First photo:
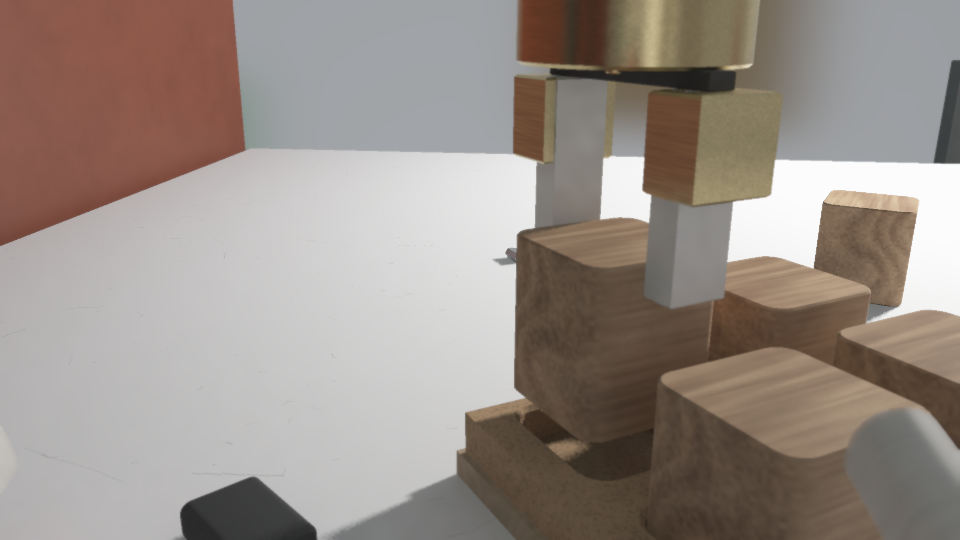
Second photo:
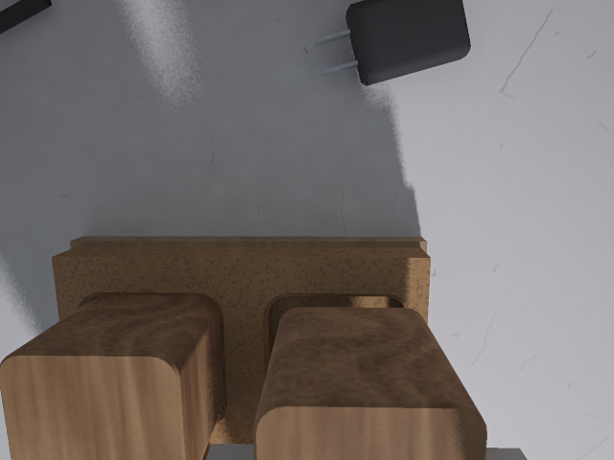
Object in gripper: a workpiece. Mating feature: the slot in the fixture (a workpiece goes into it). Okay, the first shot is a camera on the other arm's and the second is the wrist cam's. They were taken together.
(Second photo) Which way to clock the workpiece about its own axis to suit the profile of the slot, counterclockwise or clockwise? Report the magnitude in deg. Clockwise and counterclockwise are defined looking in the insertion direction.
0 degrees
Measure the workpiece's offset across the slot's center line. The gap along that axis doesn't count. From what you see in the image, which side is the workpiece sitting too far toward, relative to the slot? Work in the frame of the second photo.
The right
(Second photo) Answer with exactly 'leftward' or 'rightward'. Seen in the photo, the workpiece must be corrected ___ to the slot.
leftward
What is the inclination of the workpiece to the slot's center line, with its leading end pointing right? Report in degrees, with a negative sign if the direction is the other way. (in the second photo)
0
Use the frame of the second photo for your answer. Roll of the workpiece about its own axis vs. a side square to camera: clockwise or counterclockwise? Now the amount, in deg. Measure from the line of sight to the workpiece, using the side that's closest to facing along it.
7 degrees clockwise
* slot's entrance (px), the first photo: (613, 427)
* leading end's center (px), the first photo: (605, 398)
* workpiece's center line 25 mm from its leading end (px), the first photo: (608, 339)
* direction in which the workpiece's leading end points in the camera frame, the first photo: [0.00, 0.95, 0.30]
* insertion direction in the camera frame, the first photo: [0.00, 0.95, 0.30]
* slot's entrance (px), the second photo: (337, 363)
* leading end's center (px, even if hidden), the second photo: (351, 374)
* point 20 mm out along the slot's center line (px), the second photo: (338, 389)
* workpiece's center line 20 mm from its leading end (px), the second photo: (354, 403)
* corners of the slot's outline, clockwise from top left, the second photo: (267, 297), (408, 298), (403, 425), (270, 423)
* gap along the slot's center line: 10 mm
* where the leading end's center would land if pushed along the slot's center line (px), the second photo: (349, 361)
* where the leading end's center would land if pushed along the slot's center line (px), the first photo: (604, 421)
